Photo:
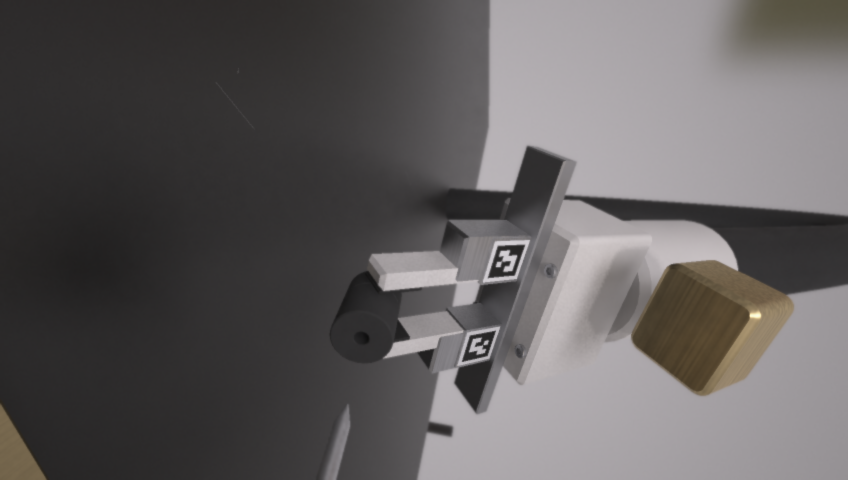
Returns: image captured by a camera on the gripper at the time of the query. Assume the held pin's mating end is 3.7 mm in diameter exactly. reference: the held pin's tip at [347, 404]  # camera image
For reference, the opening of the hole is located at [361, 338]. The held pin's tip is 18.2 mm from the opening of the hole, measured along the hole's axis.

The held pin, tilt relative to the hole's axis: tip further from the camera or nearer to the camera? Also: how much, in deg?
0.0 degrees

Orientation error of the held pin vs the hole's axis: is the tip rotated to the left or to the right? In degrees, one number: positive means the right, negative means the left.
0.0

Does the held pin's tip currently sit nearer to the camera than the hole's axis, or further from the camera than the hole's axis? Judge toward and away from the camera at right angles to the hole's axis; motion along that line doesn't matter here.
Further
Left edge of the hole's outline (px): [353, 336]
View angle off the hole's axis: 38.8 degrees
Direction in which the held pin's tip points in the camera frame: [0.04, -0.38, 0.92]
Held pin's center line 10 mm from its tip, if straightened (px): [336, 442]
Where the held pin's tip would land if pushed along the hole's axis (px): [362, 353]
